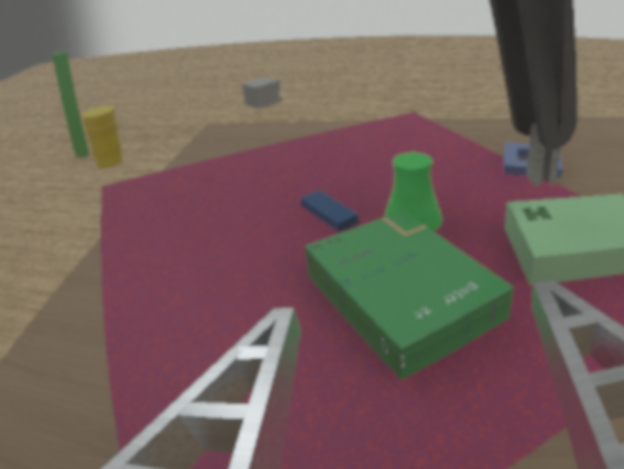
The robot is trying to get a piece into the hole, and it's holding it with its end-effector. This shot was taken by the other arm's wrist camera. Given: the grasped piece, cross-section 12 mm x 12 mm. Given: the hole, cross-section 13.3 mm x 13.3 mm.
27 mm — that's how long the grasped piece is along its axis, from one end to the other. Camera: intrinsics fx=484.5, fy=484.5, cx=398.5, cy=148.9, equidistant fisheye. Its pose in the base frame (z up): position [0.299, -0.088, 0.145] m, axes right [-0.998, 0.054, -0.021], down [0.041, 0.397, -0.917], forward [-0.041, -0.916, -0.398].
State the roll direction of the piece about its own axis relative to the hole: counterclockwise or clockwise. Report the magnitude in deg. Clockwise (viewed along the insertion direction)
Hard to tell from this view: probably between 4° clockwise and 33° counterclockwise. A closer look or another angle would help.

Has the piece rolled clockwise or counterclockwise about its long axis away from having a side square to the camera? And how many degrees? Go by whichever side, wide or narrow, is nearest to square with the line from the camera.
Can't tell exactly from this view: somewhere between 0° and 38° counterclockwise. A closer look or another angle would help.

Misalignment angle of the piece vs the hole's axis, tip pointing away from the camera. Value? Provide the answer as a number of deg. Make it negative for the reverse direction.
0

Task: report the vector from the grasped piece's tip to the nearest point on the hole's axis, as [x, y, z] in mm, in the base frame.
[-0.2, 0.0, 0.0]

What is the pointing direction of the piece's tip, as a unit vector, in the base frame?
[0.00, 0.00, -1.00]

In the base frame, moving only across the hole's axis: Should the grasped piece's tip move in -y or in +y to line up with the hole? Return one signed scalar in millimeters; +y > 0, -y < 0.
0.0

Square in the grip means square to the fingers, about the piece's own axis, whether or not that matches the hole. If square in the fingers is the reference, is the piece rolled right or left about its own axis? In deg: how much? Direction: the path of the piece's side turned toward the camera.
Can't tell exactly from this view: probably between 36° left and 2° right. I'd look again from closer, or from another side.

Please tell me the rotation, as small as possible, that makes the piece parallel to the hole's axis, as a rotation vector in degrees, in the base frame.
[0, 0, 0]
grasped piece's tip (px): (540, 179)
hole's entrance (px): (537, 213)
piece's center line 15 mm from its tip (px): (544, 151)
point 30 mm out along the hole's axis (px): (543, 160)
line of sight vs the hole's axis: 60°
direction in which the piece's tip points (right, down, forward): [0.02, 0.92, 0.40]
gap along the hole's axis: 19.9 mm
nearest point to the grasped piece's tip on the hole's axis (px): (541, 179)
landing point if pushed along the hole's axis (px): (536, 213)
